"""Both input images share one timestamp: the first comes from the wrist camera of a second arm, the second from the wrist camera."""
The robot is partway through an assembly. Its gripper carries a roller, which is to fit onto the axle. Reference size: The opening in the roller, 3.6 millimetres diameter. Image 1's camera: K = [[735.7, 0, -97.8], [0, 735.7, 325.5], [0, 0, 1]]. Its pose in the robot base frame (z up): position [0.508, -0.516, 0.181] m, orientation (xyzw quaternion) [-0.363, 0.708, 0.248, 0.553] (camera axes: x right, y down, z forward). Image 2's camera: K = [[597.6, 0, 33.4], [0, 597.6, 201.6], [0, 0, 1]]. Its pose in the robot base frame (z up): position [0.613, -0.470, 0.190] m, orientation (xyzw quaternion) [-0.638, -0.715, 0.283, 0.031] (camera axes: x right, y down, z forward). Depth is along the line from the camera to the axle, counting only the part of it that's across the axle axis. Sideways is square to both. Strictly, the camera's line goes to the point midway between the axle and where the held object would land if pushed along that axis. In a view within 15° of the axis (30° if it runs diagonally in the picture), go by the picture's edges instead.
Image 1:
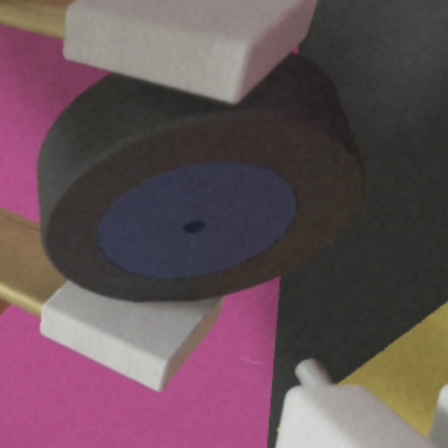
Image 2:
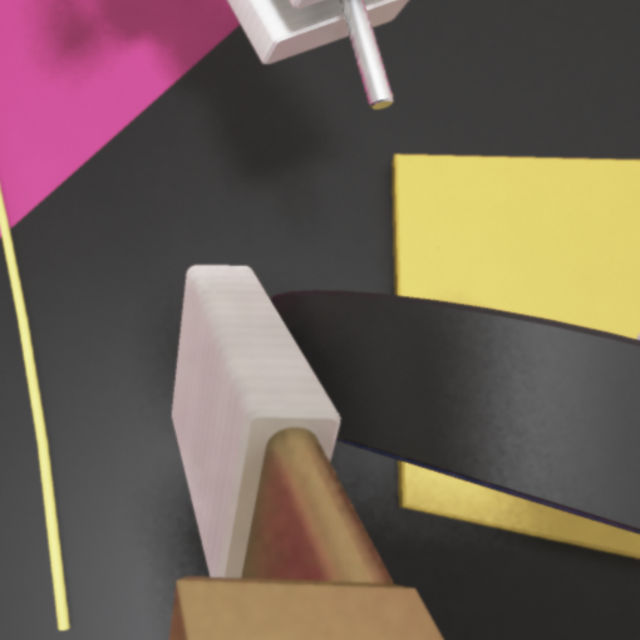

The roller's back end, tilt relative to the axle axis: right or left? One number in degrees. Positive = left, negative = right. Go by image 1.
-15
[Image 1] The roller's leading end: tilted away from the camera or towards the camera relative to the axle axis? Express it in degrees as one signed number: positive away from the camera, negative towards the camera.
16
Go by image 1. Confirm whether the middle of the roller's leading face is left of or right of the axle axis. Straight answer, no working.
left
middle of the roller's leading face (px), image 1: (194,227)
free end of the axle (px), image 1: (307,366)
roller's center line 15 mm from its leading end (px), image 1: (180,159)
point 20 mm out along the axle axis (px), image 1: (249,278)
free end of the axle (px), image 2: (382,105)
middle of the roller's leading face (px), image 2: (474,351)
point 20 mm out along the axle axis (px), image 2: (419,234)
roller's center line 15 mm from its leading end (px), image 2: (459,476)
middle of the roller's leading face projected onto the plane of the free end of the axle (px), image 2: (396,94)
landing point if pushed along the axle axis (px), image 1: (281,371)
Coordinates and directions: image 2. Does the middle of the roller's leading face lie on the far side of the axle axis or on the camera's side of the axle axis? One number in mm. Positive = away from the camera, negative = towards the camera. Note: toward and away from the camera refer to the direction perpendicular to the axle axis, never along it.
-2.4
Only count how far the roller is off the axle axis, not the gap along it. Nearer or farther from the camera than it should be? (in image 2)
nearer
